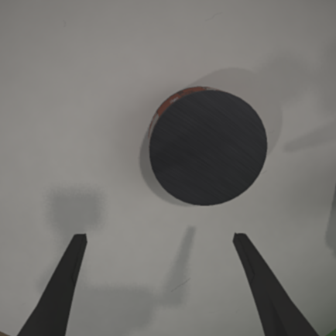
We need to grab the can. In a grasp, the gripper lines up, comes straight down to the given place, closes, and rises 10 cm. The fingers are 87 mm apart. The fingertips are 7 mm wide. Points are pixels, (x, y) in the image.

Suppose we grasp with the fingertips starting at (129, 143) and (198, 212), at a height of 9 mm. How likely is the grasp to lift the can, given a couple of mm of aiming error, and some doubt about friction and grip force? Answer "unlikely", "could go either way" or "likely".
unlikely
